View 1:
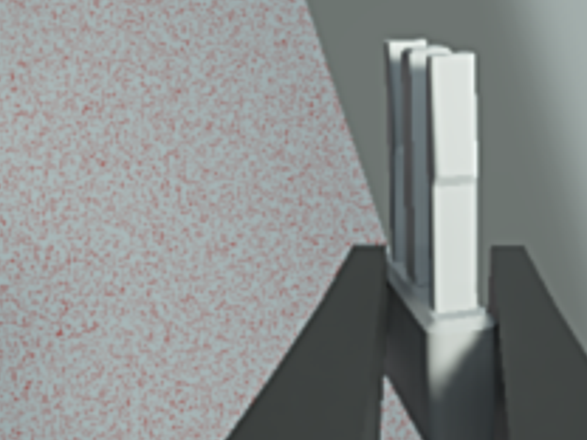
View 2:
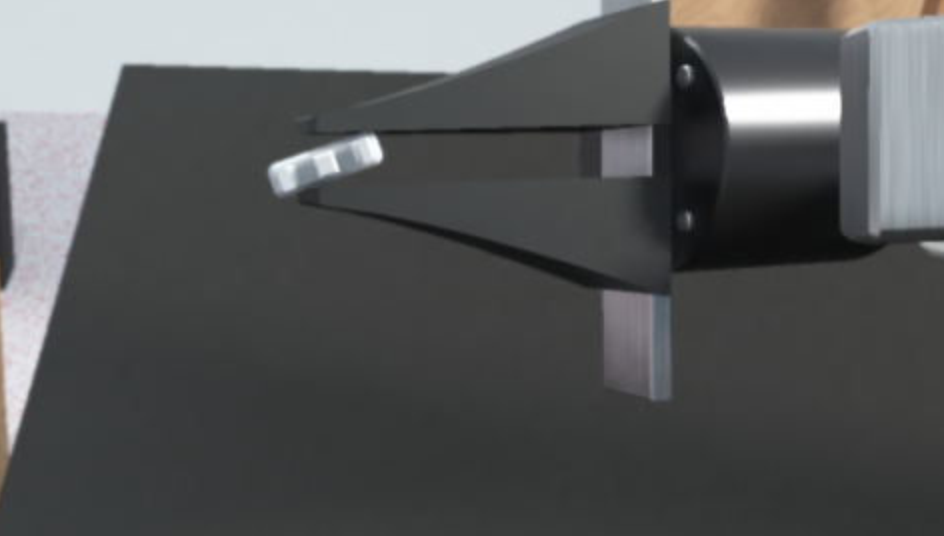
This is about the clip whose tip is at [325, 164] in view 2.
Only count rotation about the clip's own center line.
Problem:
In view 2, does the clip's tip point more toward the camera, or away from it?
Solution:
toward
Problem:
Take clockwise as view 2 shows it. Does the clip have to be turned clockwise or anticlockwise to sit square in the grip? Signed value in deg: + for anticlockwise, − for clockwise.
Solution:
-17
